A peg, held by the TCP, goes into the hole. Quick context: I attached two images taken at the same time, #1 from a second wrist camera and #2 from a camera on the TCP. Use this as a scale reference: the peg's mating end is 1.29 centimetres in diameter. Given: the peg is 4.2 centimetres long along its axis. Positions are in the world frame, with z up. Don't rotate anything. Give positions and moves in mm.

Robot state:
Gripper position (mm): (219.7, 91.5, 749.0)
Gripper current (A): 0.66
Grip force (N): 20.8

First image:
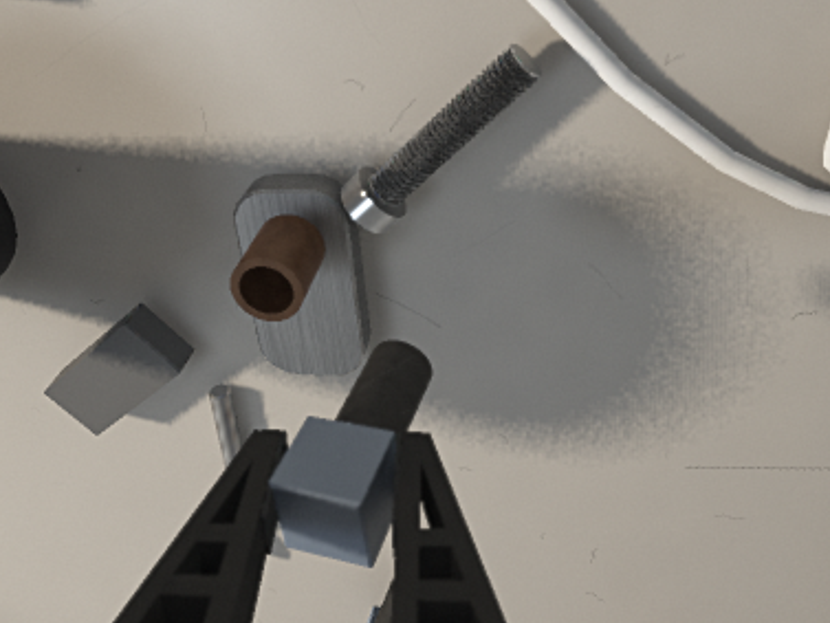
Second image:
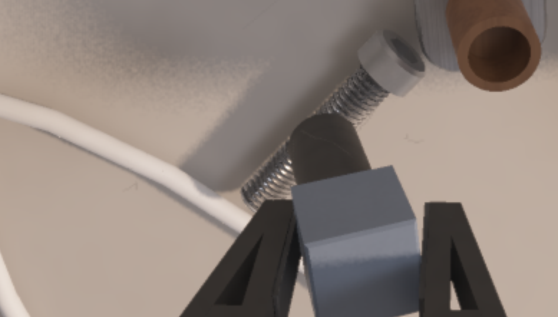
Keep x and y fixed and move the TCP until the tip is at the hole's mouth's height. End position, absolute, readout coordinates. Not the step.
(219.7, 91.5, 724.6)
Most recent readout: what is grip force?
20.8 N
